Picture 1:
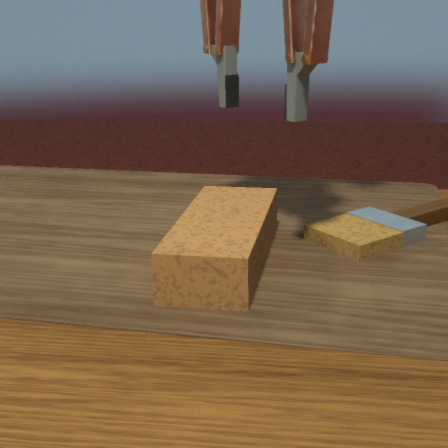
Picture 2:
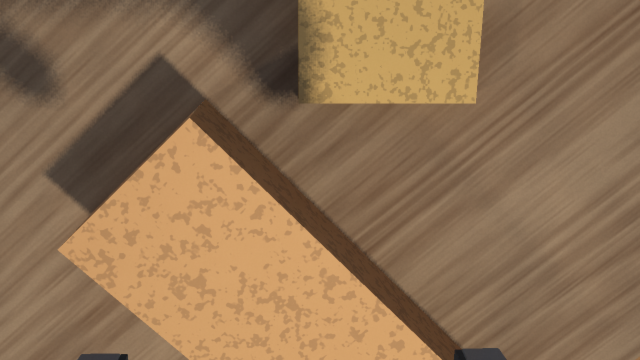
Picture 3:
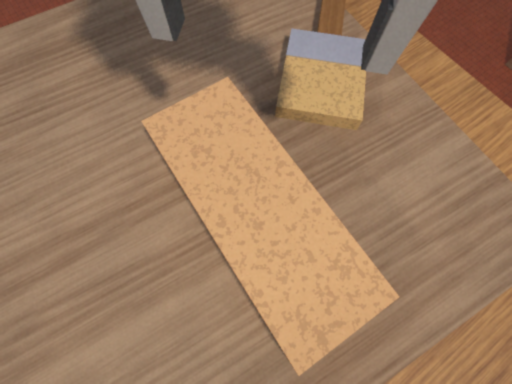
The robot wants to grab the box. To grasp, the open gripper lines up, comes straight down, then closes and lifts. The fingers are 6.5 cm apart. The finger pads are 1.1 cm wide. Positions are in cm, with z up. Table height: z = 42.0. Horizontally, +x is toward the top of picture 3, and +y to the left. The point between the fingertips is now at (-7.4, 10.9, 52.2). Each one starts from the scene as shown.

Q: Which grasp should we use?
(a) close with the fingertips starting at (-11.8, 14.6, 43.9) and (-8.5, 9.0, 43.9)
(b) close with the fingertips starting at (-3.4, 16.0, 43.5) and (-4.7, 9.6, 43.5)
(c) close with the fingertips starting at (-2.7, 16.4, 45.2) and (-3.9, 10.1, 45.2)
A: (a)
